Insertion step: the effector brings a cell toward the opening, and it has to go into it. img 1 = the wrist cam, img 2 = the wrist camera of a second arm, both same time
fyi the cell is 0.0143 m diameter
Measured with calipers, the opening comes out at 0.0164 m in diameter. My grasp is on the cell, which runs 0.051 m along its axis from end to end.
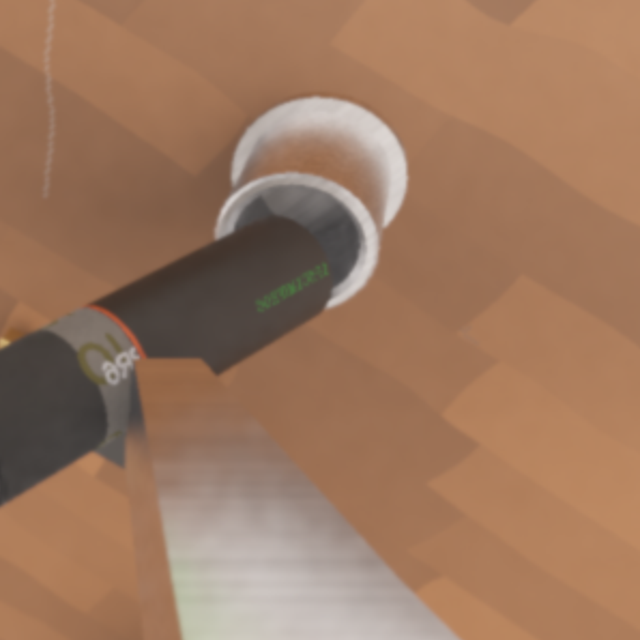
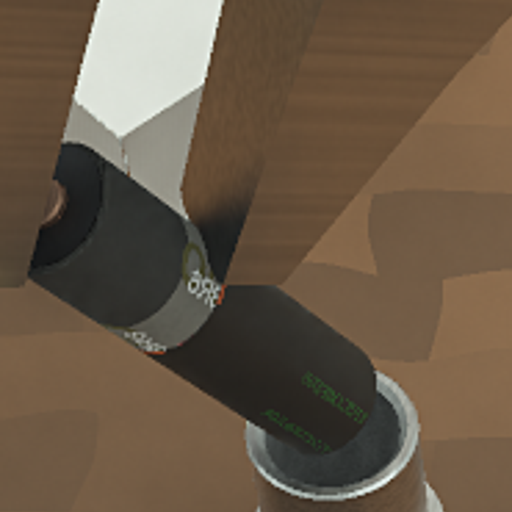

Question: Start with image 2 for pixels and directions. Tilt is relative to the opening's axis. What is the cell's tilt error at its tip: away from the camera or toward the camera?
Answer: The tip is off by 8.7° away from the camera.

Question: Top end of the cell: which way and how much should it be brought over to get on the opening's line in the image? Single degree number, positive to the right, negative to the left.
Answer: 28.7°
